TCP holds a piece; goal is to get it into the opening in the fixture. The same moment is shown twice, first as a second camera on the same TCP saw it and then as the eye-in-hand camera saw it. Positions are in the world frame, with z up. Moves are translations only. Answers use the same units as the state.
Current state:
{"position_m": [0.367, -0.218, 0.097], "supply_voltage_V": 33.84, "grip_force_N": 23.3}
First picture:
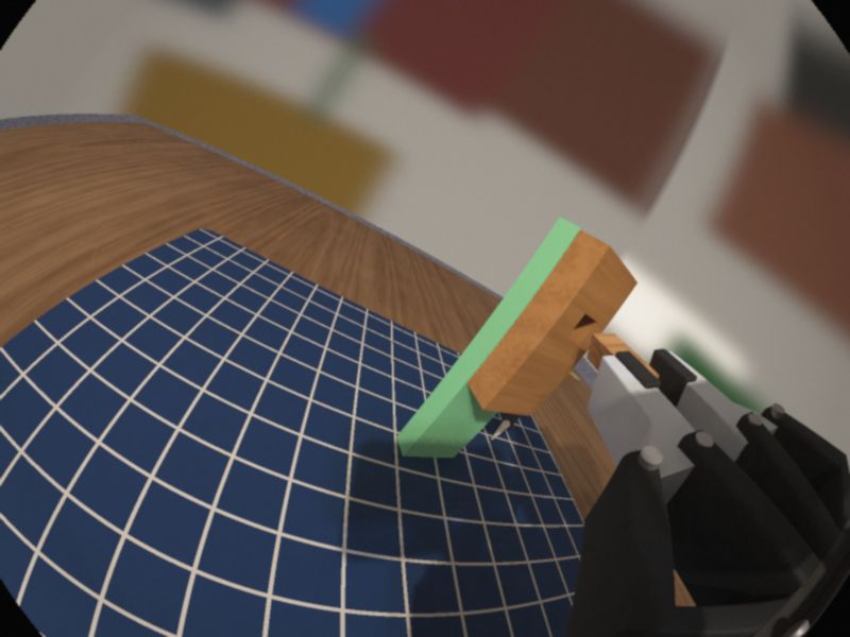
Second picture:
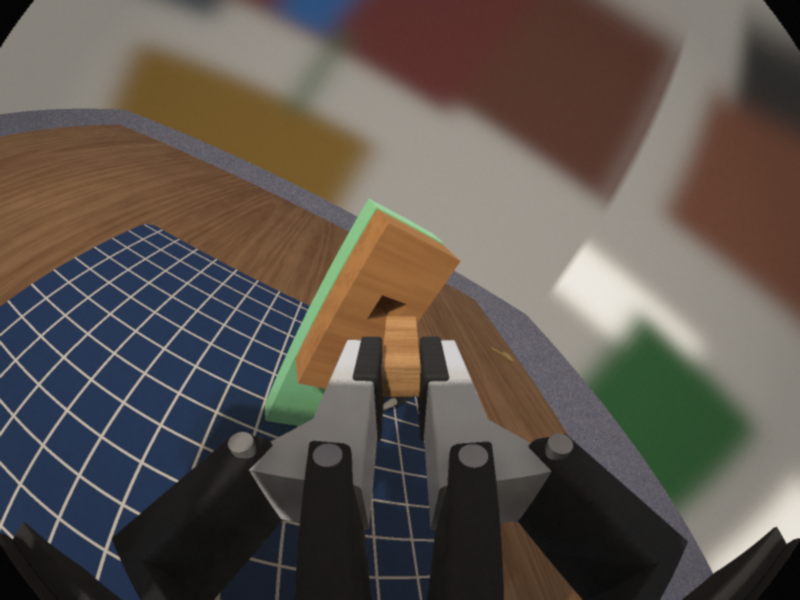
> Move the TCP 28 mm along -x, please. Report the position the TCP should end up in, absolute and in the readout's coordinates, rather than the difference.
[0.339, -0.218, 0.097]
